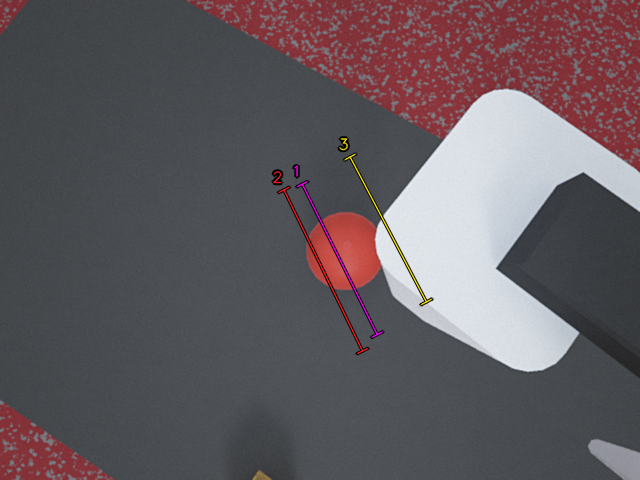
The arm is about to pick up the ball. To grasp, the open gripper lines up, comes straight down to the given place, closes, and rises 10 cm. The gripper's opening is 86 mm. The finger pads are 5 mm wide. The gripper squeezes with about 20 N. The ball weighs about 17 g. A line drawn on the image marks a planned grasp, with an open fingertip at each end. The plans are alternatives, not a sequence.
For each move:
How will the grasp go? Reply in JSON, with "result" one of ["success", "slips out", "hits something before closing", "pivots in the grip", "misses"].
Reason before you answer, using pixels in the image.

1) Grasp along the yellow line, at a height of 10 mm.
Open fingertips: (350, 156) and (426, 301)
Way in: clear.
Between the pads: nothing. They close 5 mm to the side of it.
Answer: {"result": "misses"}

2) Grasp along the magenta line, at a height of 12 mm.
Open fingertips: (302, 184) and (377, 334)
Way in: clear.
The fingers overlap it by 26 mm from their tips.
Width at the pads: 37 mm
Once gripped, the pads press on it about 10° from head-on.
Weight: about 17 g
Center of mass: (344, 250), 4 mm horizontally from the middle of where it's gripped
The pads can hold that.
Answer: {"result": "success"}
